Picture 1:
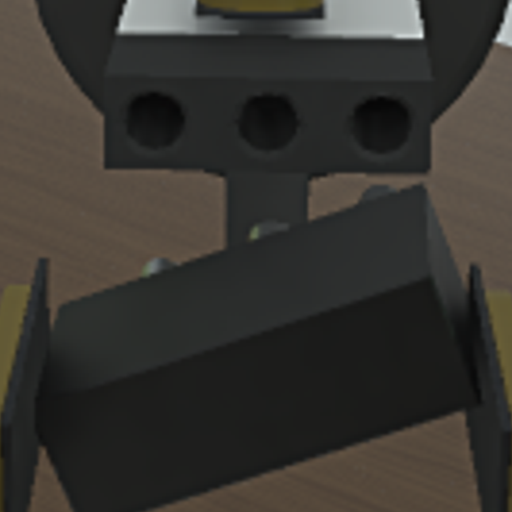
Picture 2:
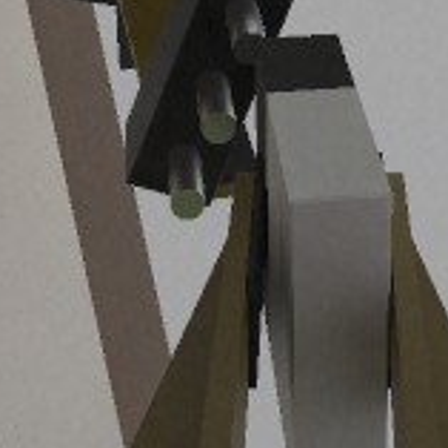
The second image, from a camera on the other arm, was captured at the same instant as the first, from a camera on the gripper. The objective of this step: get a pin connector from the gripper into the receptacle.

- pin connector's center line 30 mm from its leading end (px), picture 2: (205, 38)
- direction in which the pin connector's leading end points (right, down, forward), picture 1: [0.05, -0.22, 0.97]
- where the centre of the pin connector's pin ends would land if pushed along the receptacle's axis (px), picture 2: (223, 158)

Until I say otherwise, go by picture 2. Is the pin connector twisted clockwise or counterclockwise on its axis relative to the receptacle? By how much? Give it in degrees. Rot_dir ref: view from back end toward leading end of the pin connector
counterclockwise, 22°
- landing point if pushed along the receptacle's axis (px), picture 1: (272, 210)
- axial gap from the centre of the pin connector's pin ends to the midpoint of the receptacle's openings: 8.1 mm

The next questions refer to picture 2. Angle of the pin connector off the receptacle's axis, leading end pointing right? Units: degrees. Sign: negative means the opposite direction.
0
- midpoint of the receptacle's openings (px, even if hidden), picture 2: (296, 157)
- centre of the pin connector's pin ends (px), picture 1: (271, 242)
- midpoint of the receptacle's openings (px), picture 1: (267, 125)

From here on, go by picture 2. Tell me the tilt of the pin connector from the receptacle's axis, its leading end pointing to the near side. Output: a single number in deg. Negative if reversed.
2

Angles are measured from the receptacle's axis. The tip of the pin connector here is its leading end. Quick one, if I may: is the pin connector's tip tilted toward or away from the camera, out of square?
Toward
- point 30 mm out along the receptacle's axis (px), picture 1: (261, 248)
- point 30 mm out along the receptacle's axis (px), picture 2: (272, 54)

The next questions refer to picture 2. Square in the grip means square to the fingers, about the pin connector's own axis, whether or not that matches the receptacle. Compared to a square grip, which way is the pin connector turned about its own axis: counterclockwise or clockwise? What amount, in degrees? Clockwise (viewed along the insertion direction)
counterclockwise, 22°
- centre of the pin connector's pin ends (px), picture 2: (218, 127)

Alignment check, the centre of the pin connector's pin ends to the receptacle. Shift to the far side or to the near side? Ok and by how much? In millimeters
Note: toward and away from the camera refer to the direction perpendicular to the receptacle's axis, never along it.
far side, 2.0 mm

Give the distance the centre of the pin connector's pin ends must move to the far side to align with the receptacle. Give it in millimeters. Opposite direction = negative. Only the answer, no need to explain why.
2.0
